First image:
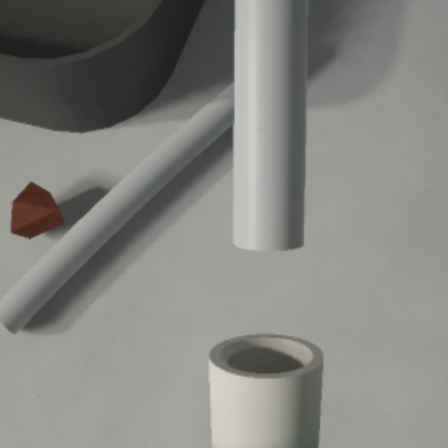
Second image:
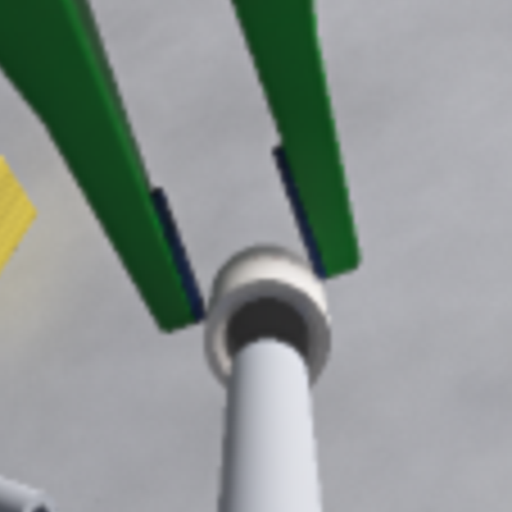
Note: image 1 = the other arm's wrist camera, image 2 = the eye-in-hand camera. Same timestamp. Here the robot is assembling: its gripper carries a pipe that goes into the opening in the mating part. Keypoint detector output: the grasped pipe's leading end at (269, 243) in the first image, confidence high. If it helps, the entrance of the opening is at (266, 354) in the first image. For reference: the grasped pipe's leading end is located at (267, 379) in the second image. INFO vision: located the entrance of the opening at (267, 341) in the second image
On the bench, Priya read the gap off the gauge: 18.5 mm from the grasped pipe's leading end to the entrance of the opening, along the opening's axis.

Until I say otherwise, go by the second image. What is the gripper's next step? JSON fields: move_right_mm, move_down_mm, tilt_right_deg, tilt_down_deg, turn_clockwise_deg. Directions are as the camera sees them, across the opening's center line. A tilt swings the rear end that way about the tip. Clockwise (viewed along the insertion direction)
{"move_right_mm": 0.0, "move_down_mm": -0.7, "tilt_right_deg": 0, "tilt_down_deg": 0, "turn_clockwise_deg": 0}
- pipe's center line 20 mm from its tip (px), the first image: (270, 115)
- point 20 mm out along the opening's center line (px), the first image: (267, 234)
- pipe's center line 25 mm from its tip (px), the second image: (268, 434)
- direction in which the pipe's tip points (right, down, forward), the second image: [-0.01, -0.31, 0.95]
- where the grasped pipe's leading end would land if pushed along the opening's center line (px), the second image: (267, 346)
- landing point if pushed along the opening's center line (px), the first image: (267, 352)
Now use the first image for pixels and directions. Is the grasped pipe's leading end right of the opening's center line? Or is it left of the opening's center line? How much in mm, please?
0.2 mm right
